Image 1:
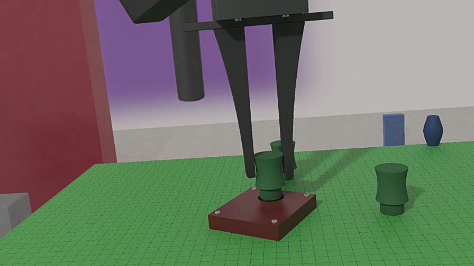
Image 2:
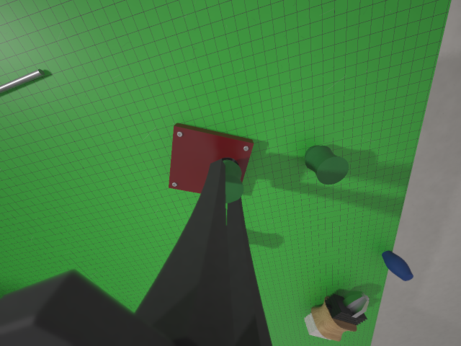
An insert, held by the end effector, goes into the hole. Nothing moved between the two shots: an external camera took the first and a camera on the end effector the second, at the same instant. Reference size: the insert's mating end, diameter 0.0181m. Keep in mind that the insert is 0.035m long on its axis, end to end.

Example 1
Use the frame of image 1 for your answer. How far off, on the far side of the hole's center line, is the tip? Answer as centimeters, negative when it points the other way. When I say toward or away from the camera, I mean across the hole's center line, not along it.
0.00
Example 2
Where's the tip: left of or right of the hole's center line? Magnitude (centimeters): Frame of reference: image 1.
0.00 cm
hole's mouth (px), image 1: (271, 196)
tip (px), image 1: (271, 196)
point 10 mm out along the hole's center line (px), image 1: (270, 185)
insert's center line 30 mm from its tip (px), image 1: (268, 161)
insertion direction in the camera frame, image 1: [0.08, 0.97, 0.22]
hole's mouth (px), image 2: (227, 168)
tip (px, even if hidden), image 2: (227, 168)
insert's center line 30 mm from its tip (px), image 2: (227, 185)
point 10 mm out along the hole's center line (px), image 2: (227, 173)
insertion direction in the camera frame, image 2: [-0.02, -0.48, 0.88]
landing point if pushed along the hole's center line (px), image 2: (227, 168)
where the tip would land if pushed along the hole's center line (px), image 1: (271, 196)
